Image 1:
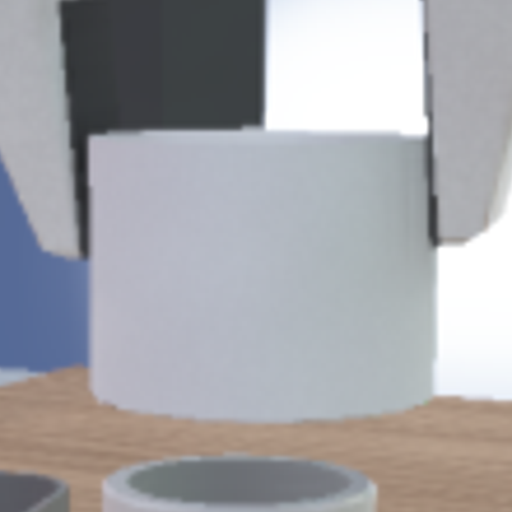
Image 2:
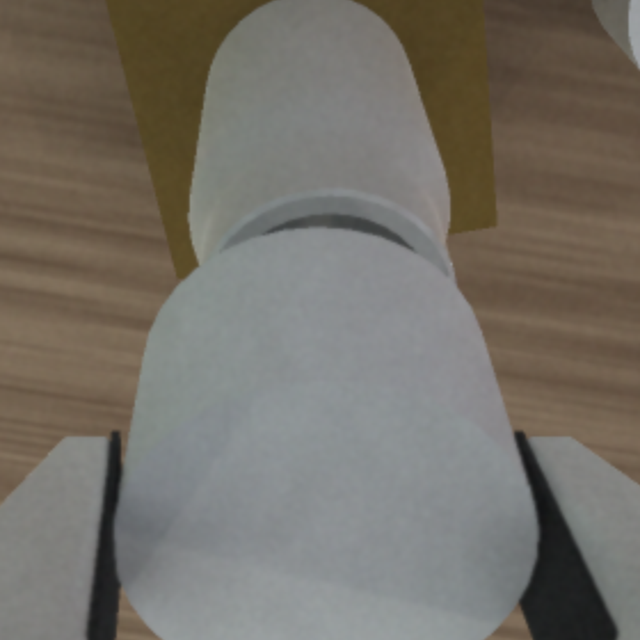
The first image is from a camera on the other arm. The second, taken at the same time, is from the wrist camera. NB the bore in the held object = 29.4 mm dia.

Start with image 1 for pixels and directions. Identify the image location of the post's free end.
(238,480)
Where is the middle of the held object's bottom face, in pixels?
(262,392)
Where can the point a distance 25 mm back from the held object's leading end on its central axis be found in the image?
(265,139)
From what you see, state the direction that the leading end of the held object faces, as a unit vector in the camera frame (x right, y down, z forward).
[0.00, 0.97, 0.25]
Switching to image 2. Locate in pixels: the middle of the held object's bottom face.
(312,380)
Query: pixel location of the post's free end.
(325,311)
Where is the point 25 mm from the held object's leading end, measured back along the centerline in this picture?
(321,552)
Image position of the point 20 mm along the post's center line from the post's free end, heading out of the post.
(335,424)
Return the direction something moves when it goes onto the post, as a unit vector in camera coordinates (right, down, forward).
[0.06, -0.58, 0.82]
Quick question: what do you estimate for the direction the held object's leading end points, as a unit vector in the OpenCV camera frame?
[0.06, -0.58, 0.82]
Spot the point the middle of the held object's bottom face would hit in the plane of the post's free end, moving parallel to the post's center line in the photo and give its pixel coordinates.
(309,336)
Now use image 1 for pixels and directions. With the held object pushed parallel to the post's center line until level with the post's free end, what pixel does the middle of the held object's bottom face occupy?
(261,475)
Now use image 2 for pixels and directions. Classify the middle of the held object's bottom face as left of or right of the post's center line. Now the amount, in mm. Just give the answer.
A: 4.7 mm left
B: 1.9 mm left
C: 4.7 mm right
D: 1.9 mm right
B
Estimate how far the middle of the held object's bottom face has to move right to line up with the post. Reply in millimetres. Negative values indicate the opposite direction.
1.9
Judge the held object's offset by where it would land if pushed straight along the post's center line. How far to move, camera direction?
2.9 mm toward the camera.
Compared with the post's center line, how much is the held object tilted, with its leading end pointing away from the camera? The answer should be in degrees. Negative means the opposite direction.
0
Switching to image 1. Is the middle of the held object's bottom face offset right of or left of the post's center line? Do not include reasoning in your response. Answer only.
Right
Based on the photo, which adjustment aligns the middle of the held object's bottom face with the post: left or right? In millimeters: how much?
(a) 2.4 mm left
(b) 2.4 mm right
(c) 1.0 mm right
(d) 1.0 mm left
a
